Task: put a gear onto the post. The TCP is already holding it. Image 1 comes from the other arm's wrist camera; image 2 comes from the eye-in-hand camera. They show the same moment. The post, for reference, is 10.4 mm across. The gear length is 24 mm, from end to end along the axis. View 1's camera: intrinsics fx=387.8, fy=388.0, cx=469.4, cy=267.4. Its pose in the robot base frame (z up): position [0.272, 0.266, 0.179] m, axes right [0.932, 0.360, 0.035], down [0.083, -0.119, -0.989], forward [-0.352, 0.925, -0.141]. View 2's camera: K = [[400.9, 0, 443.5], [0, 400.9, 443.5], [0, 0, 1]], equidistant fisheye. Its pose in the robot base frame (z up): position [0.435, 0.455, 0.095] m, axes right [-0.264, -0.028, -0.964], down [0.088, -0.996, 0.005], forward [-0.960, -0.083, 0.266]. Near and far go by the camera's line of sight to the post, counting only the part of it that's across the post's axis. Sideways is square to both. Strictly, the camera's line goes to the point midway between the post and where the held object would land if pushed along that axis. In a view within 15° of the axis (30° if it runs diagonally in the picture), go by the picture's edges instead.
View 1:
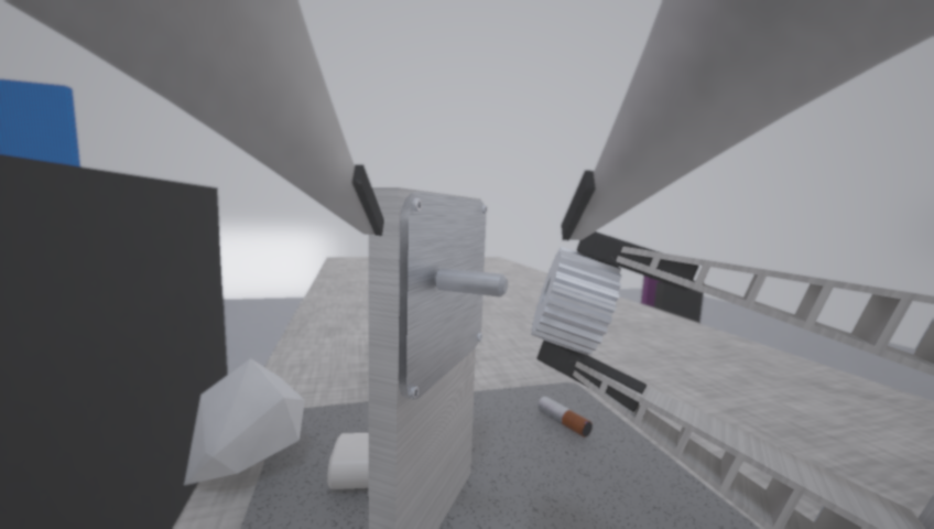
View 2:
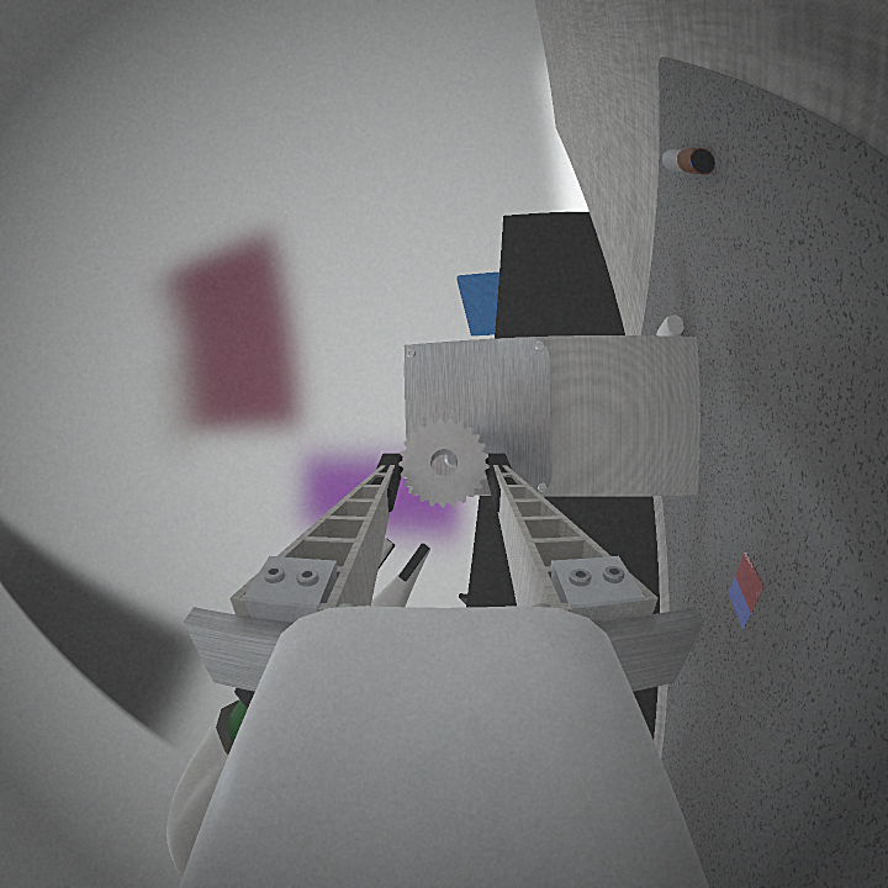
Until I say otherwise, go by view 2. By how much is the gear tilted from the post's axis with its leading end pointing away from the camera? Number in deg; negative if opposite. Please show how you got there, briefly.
Leading end at (444, 466)
20 mm back along its center line: (444, 463)
If it were straight, that would be at (432, 472)
The difference has a component of 14.1 px nearer to the camera
At about 2.13 px/mm, that's 14.1 / 2.13 = 6.6 mm
Its back end leans asin(6.6 / 20) = 19° that way, so its leading end points further from the camera
So: 19
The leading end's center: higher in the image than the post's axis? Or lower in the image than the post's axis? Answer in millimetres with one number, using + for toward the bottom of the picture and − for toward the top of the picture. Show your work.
Leading end at (444, 466), post at (452, 458)
Gap along the axis ≈ 17.8 mm
Pushed straight on, it lands at (452, 461)
Its miss has a component of 2.6 px toward the bottom of the picture
Scale that way ≈ 1.86 px/mm
Offset = 2.6 / 1.86 = 1.4 mm
So: 1.4
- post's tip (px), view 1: (506, 285)
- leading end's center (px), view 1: (545, 290)
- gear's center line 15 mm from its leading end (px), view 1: (580, 302)
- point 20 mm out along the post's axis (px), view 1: (551, 290)
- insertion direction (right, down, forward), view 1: [-0.93, -0.08, 0.35]
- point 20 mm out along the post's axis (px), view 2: (442, 463)
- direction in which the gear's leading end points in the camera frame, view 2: [0.00, 0.13, 0.99]
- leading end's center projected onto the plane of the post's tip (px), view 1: (505, 286)
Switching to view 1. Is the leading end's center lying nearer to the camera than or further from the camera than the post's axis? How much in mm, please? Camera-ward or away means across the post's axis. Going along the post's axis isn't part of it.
nearer, 1.5 mm
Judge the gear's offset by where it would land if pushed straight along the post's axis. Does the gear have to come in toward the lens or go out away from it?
out
